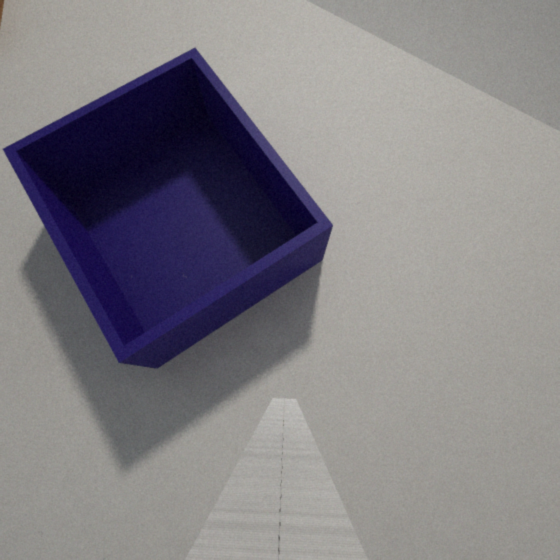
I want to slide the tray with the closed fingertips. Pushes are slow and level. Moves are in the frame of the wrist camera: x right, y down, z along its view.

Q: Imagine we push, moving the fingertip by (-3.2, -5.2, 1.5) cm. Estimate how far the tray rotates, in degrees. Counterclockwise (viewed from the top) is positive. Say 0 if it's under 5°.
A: 0

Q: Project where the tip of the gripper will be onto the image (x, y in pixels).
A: (198, 259)
